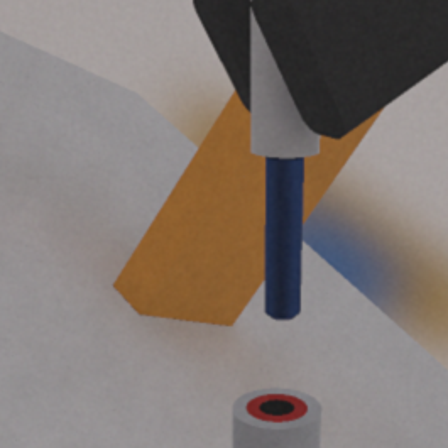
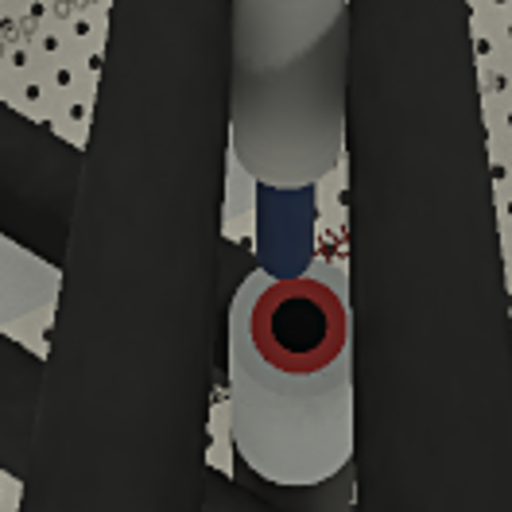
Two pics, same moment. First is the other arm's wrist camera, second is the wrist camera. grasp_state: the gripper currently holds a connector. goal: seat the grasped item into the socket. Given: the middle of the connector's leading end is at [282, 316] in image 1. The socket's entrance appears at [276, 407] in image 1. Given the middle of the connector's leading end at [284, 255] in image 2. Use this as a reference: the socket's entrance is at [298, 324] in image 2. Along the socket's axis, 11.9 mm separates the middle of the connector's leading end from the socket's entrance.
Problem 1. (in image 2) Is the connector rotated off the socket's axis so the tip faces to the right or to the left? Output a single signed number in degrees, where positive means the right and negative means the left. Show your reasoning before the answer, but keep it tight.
Tip at [284, 255]
30 mm back along its center line: [289, 40]
If it were straight, that would be at [289, 40]
The difference has a component of 0.0 px to the left
At about 16.99 px/mm, that's 0.0 / 16.99 = 0.0 mm
Its back end leans asin(0.0 / 30) = 0° that way
Answer: 0
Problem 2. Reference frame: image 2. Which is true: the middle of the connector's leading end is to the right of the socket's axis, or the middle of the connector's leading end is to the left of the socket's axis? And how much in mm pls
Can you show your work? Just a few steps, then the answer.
Tip at [284, 255], socket at [298, 324]
Gap along the axis ≈ 11.9 mm
Pushed straight in, it lands at [283, 323]
Its miss has a component of 16.0 px to the left
Scale that way ≈ 13.46 px/mm
Offset = 16.0 / 13.46 = 1.2 mm
Answer: 1.2 mm left
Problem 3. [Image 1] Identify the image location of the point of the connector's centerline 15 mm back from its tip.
[284, 180]
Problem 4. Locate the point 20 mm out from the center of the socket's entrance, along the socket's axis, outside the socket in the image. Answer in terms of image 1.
[279, 242]
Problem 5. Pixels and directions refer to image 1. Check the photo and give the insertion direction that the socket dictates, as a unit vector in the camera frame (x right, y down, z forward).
[0.00, 0.92, 0.40]
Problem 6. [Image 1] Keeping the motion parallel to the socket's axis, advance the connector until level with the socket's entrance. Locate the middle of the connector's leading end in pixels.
[280, 412]
